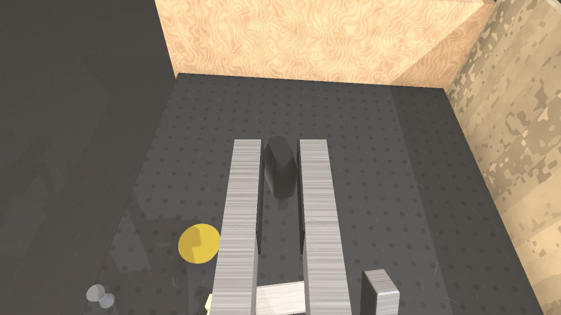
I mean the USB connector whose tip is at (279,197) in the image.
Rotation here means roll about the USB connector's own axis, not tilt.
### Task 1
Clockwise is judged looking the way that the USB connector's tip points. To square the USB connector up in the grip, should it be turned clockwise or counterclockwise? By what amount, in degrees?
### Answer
Clockwise, 19°

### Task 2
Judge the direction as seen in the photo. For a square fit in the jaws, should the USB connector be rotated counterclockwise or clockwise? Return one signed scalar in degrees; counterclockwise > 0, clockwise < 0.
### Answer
-19

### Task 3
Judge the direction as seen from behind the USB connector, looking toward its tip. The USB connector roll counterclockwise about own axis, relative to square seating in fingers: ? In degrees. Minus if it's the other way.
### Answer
19

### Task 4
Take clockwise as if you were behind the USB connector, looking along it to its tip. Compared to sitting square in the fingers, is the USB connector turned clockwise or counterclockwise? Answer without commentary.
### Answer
Counterclockwise
